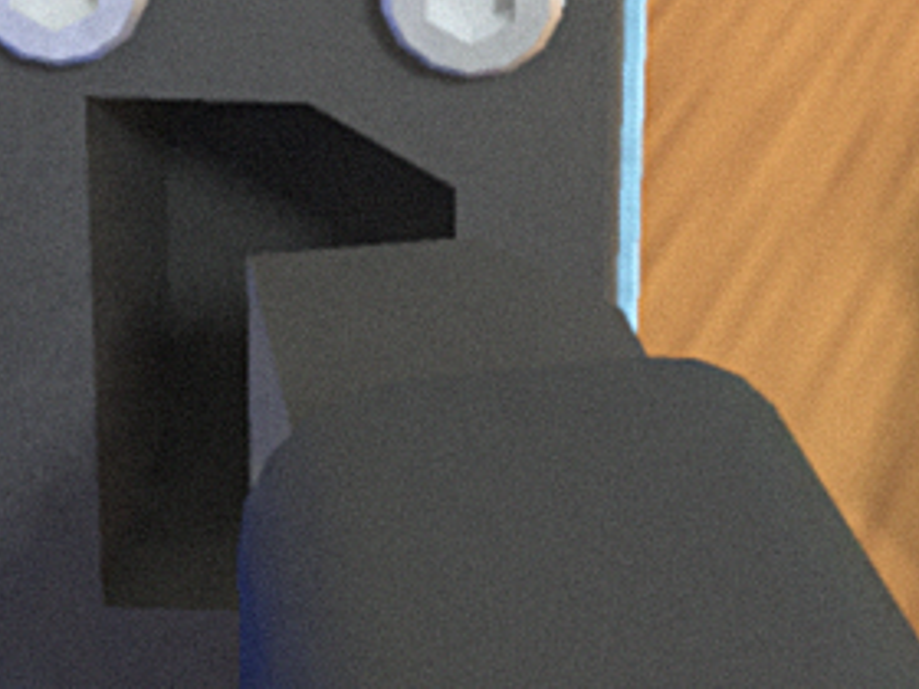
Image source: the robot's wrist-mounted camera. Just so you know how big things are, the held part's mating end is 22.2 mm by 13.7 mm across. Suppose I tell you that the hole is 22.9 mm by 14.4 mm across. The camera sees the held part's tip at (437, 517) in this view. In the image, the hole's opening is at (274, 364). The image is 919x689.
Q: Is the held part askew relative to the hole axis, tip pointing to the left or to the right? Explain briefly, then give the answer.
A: Tip at (437, 517)
10 mm back along its center line: (486, 662)
If it were straight, that would be at (410, 686)
The difference has a component of 69.3 px to the right
At about 29.7 px/mm, that's 69.3 / 29.7 = 2.3 mm
Its tail end leans asin(2.3 / 10) = 13° that way, so its tip points to the left
Answer: left

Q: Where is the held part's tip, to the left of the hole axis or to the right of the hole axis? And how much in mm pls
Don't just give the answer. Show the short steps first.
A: Tip at (437, 517), hole at (274, 364)
Gap along the axis ≈ 8.4 mm
Pushed straight in, it lands at (456, 398)
Its miss has a component of 185.6 px to the right
Scale that way ≈ 25.07 px/mm
Offset = 185.6 / 25.07 = 7.4 mm
Answer: 7.4 mm right

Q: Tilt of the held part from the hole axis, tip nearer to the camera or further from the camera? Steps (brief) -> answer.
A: Tip at (437, 517)
10 mm back along its center line: (486, 662)
If it were straight, that would be at (410, 686)
The difference has a component of 31.3 px nearer to the camera
At about 25.61 px/mm, that's 31.3 / 25.61 = 1.2 mm
Its tail end leans asin(1.2 / 10) = 7° that way, so its tip points further from the camera
Answer: further
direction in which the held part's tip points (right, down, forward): [-0.25, -0.21, 0.95]
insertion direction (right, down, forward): [0.01, -0.28, 0.96]
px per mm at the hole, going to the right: 25.2
